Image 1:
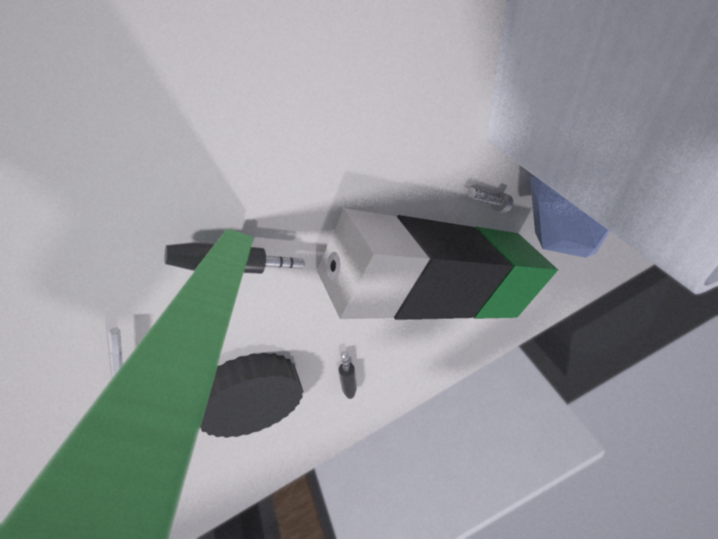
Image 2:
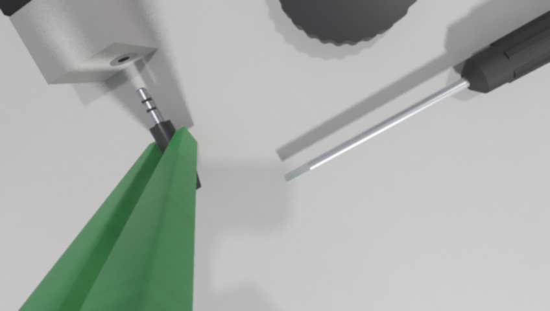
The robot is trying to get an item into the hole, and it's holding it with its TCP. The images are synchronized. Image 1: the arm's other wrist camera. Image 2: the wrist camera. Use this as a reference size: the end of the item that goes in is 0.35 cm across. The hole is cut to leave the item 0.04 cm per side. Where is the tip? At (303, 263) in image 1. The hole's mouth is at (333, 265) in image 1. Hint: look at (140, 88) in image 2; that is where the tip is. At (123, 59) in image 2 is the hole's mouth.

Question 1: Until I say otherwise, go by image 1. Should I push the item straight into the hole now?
Yes. It's lined up and straight, so guide it straight in.
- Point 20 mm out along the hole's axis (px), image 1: (277, 262)
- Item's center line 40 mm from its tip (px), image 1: (169, 254)
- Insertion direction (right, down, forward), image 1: [0.84, 0.05, 0.54]
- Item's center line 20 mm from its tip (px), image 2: (167, 139)
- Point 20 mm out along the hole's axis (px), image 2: (152, 111)
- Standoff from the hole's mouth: 11 mm
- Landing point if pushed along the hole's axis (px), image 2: (124, 59)
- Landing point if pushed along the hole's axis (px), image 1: (333, 265)
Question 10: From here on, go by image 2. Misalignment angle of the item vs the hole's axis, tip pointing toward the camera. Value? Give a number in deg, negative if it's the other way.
0
